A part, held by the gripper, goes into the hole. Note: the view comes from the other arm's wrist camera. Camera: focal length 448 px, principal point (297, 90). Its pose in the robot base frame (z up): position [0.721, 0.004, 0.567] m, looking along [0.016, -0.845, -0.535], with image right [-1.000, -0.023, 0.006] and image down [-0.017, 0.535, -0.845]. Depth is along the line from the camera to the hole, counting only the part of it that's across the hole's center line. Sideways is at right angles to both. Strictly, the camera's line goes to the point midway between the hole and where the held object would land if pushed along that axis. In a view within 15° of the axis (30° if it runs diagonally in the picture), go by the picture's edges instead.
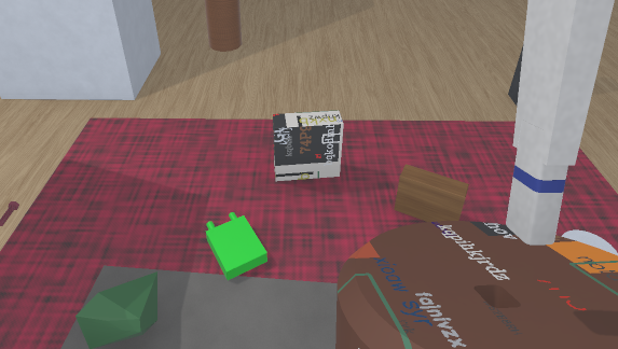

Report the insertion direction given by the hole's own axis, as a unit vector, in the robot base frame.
[0.00, 0.46, -0.89]
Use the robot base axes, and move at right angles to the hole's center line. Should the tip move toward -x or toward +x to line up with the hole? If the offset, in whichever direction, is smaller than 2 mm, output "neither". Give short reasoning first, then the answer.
Move to the right ≈ -2.7 mm, along [-0.90, 0.39, 0.20]
Move away from the viewer ≈ 4.5 mm, along [-0.44, -0.80, -0.41]
x: -2.7 × -0.9 + 4.5 × -0.44 = 0.5 mm
So: neither
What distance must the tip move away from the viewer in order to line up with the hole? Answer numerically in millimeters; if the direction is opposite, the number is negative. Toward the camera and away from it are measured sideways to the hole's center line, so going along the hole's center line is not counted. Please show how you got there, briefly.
Tip at (528, 234), hole at (496, 295)
Gap along the axis ≈ 9.4 mm
Pushed straight in, it lands at (523, 324)
Its miss has a component of 21.3 px toward the viewer
Scale that way ≈ 4.77 px/mm
Offset = 21.3 / 4.77 = 4.5 mm
So: 4.5
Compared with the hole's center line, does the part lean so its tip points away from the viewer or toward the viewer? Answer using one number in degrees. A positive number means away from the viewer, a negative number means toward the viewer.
6
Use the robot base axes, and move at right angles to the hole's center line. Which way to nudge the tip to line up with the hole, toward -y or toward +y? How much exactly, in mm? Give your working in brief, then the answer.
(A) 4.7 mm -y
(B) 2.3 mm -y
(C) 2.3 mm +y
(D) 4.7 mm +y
Move to the right ≈ -2.7 mm, along [-0.90, 0.39, 0.20]
Move away from the viewer ≈ 4.5 mm, along [-0.44, -0.80, -0.41]
y: -2.7 × 0.39 + 4.5 × -0.8 = -4.7 mm
So: A
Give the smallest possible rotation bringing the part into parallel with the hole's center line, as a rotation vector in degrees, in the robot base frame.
[7, 1, 1]
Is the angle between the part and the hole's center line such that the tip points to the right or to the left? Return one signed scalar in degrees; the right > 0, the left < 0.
-5
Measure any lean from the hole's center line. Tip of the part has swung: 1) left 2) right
1
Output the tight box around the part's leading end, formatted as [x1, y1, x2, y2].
[503, 223, 556, 245]
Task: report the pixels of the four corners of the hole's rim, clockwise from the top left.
(471, 286), (499, 284), (524, 306), (493, 308)
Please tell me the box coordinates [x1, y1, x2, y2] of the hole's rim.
[471, 284, 524, 308]
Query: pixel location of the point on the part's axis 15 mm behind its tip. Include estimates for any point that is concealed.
(553, 86)
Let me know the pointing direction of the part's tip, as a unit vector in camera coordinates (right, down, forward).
[-0.04, 0.98, 0.22]
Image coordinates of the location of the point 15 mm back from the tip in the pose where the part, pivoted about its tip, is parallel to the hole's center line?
(538, 83)
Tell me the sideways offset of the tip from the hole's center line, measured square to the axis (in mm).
5.2
